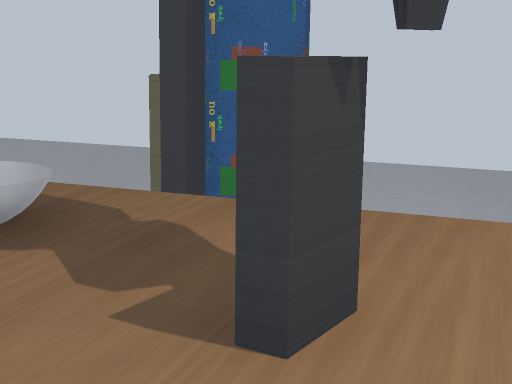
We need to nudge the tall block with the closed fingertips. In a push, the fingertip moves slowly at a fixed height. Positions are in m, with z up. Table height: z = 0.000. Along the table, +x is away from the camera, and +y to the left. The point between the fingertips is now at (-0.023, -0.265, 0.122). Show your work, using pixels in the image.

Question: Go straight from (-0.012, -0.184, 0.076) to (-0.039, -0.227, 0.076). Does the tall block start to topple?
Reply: Center of mass: (303, 196)
Path: (220, 138) to (326, 147)
The push is 0.076 m up, and the edge of the base is 0.012 m past the center of mass.
Tipping takes table friction over about 0.2, and most tables have more.
Answer: Yes.
